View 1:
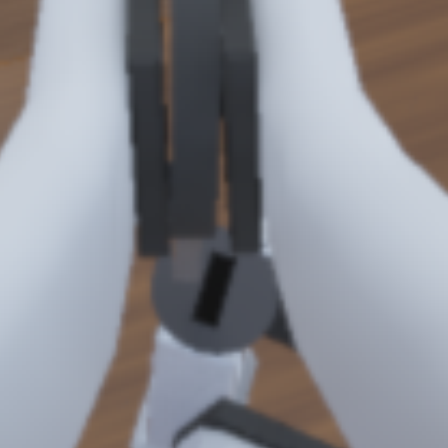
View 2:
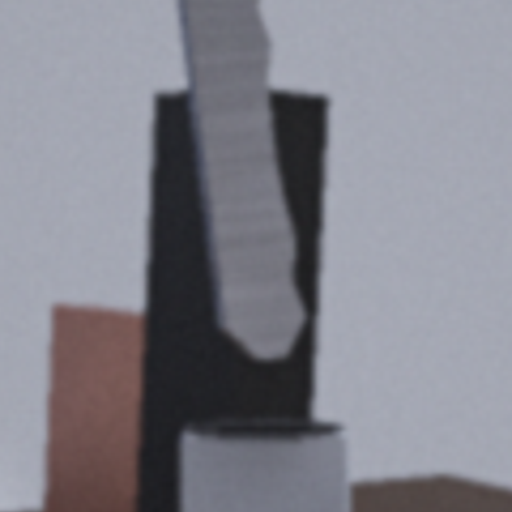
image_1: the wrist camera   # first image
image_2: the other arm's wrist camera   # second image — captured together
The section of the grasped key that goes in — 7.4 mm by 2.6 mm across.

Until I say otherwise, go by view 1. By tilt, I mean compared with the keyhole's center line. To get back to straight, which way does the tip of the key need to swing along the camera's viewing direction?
Toward the camera
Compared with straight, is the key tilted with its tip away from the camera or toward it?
It's tilted with its tip away from the camera.
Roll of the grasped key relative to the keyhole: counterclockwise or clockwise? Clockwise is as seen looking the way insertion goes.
counterclockwise
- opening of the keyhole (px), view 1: (214, 289)
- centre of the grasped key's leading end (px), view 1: (185, 252)
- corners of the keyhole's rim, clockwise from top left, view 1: (211, 249), (237, 258), (217, 329), (190, 320)
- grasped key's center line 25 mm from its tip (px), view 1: (189, 168)
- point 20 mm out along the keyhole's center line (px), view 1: (228, 206)
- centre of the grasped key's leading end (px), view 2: (268, 357)
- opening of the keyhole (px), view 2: (264, 429)
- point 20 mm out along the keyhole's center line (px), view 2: (262, 189)
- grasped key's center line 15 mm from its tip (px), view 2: (246, 183)
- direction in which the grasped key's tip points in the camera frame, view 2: [0.13, 0.99, 0.04]
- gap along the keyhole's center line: 6 mm
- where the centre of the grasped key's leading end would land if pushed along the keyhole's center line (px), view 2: (269, 423)
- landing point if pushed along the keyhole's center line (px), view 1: (182, 274)
